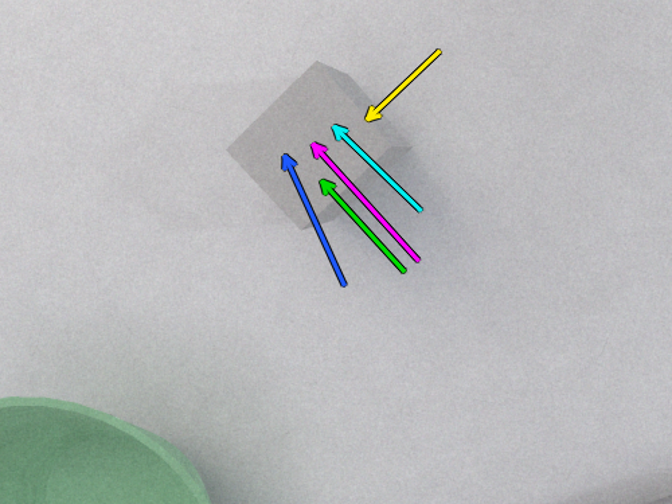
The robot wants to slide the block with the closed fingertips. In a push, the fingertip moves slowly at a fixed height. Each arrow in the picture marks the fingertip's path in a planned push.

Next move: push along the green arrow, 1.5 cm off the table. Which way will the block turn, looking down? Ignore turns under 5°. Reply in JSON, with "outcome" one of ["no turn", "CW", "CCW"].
{"outcome": "CW"}
